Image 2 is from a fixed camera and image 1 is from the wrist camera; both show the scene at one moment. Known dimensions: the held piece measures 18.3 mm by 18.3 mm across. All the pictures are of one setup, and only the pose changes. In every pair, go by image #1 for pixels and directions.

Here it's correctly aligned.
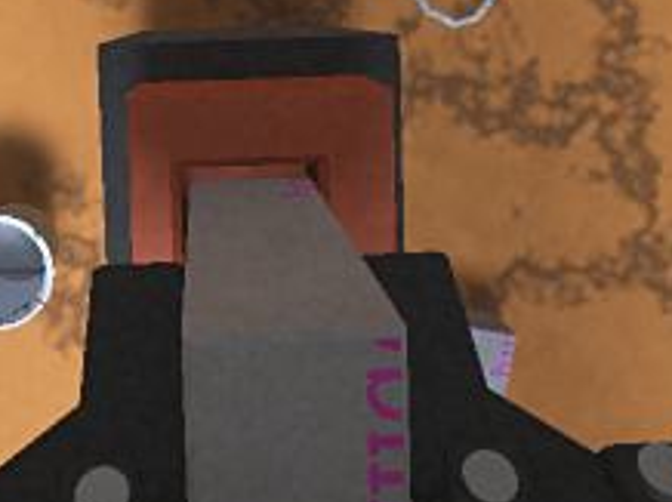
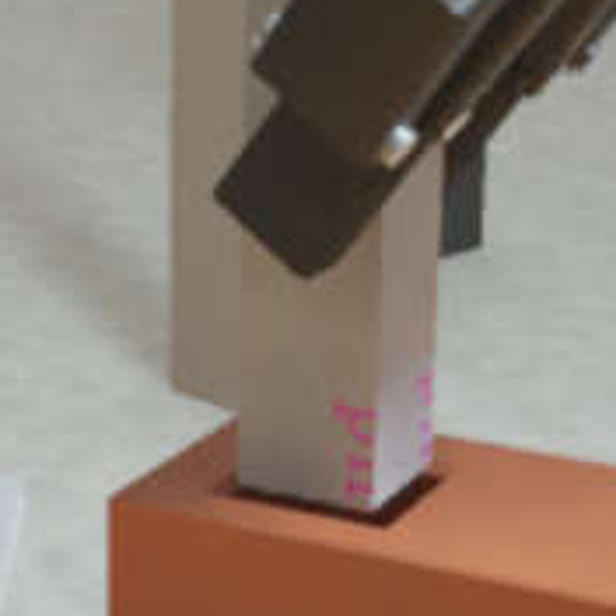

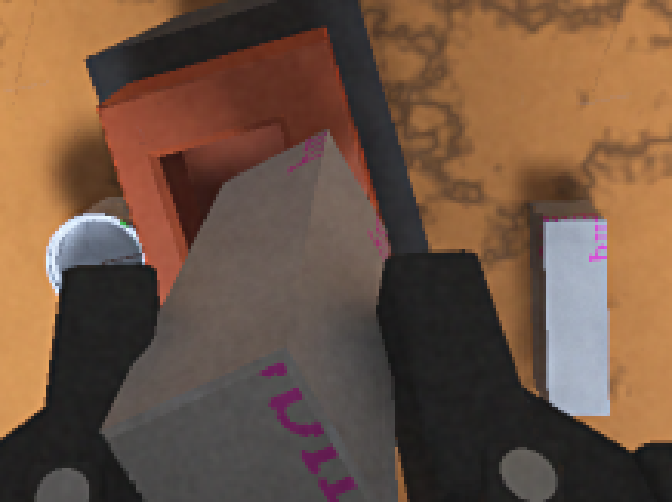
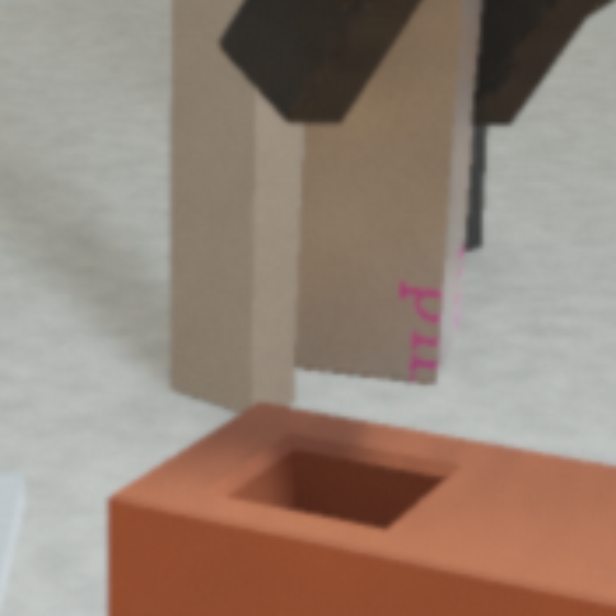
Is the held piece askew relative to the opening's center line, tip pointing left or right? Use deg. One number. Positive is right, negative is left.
2
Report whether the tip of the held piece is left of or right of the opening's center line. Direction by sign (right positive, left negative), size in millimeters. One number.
11.1
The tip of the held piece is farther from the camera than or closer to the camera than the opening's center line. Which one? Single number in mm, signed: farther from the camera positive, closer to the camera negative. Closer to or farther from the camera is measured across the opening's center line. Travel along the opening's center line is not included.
-6.1
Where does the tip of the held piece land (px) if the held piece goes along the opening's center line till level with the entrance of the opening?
(306, 182)

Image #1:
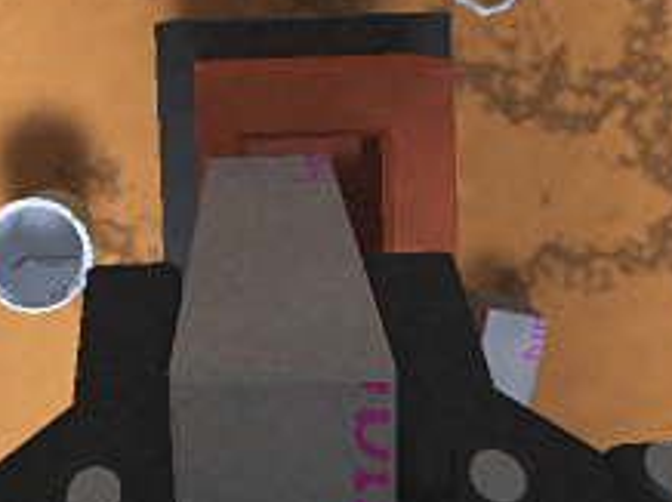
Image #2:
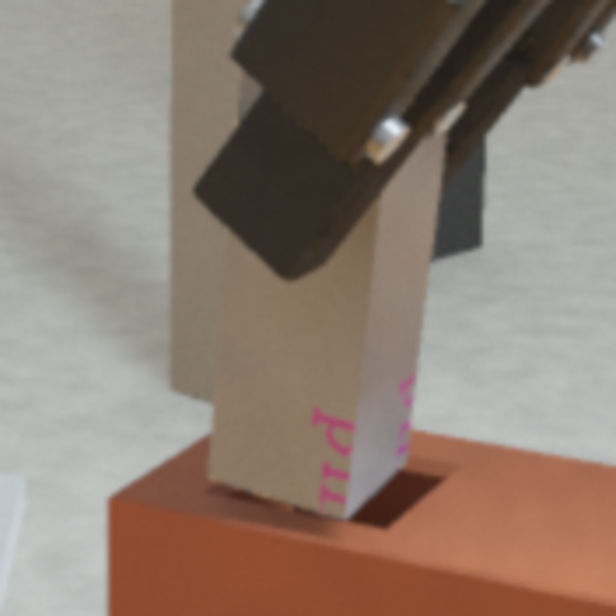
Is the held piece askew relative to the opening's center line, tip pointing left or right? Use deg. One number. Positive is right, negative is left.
3
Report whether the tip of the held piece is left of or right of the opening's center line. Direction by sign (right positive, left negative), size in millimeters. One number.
-7.7
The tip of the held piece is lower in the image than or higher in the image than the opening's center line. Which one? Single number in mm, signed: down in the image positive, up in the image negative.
0.0
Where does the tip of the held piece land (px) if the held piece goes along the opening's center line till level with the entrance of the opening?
(268, 207)

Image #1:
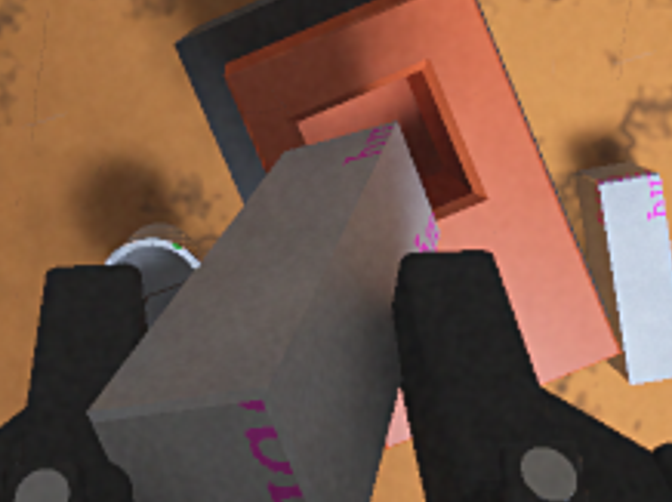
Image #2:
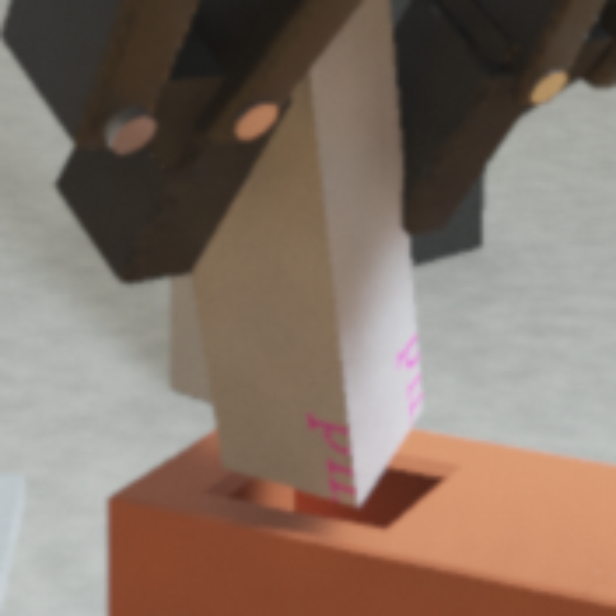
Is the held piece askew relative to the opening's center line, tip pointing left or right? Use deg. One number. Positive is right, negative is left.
20
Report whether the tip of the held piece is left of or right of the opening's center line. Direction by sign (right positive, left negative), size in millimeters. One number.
-5.1
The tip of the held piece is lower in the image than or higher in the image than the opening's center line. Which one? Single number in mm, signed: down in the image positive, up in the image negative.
3.3
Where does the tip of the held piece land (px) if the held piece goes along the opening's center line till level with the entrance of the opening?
(354, 179)

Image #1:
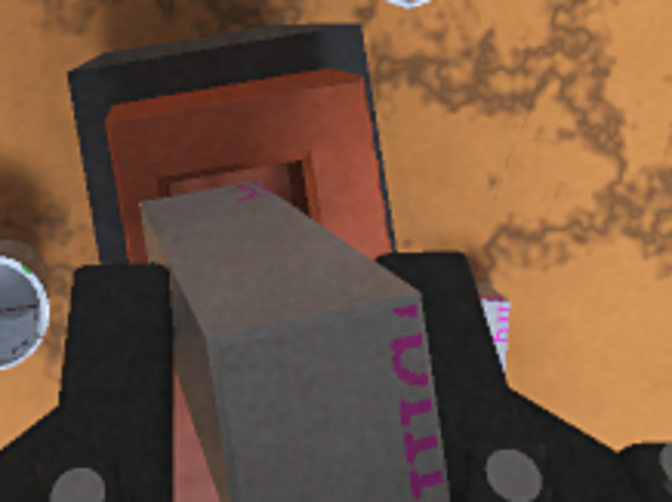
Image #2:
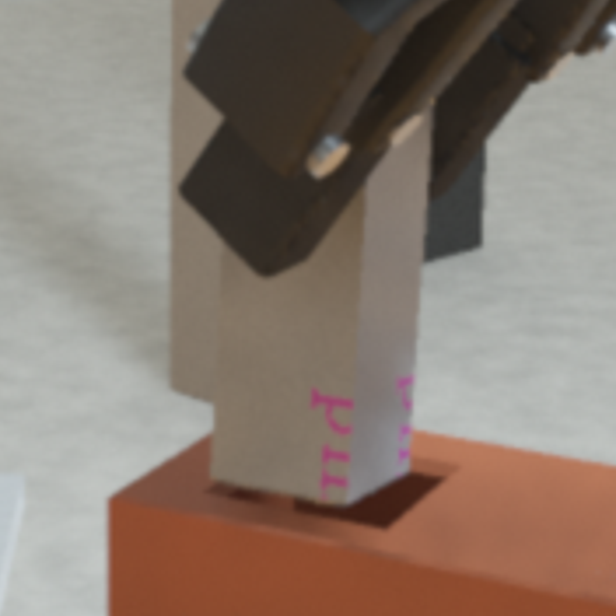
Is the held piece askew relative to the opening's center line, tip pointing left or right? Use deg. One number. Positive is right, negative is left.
-6
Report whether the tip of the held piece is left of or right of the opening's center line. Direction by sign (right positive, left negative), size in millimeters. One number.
-6.4
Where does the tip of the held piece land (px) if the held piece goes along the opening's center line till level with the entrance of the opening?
(205, 245)

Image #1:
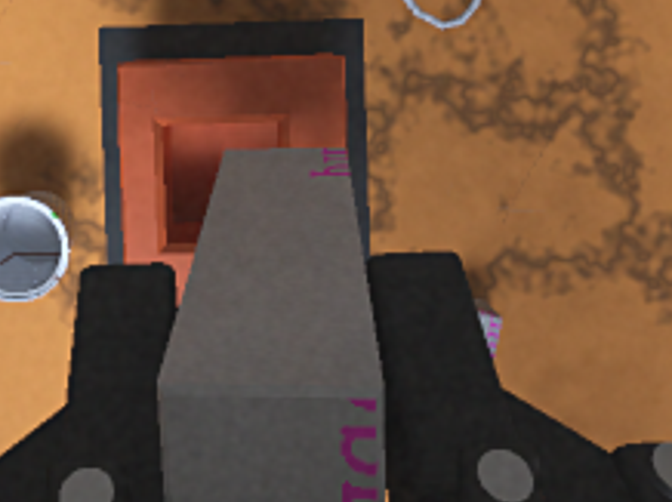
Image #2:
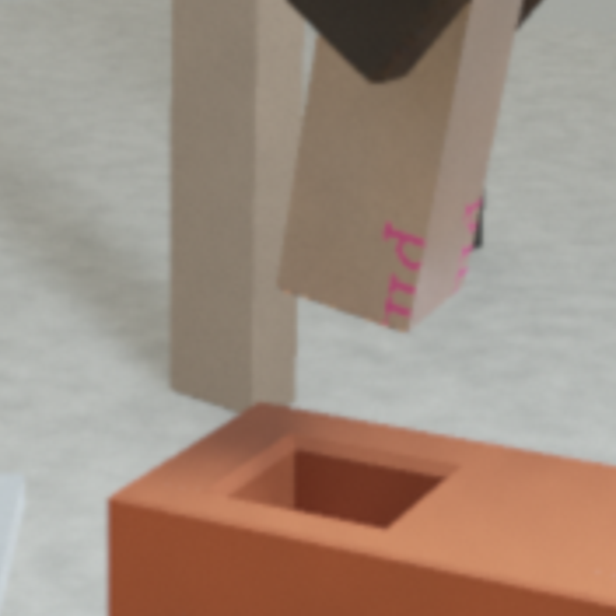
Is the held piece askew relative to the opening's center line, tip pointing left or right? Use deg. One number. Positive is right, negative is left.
4
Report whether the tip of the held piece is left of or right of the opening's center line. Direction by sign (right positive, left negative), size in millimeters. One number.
10.2
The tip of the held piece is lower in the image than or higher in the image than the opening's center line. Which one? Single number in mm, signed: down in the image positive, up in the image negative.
-0.7
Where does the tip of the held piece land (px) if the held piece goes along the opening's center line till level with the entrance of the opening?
(279, 180)
